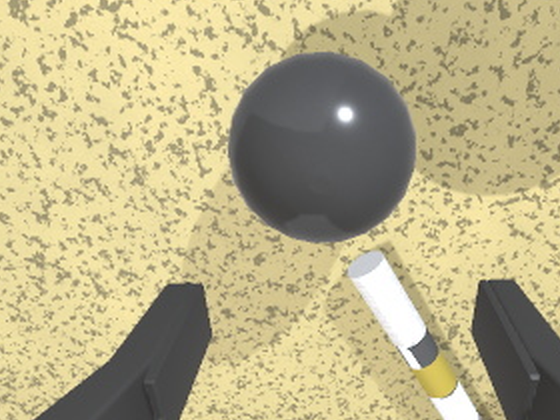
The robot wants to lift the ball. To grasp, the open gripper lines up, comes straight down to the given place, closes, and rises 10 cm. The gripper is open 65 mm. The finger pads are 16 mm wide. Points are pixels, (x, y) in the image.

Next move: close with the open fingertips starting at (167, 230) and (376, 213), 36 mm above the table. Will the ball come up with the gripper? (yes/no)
no
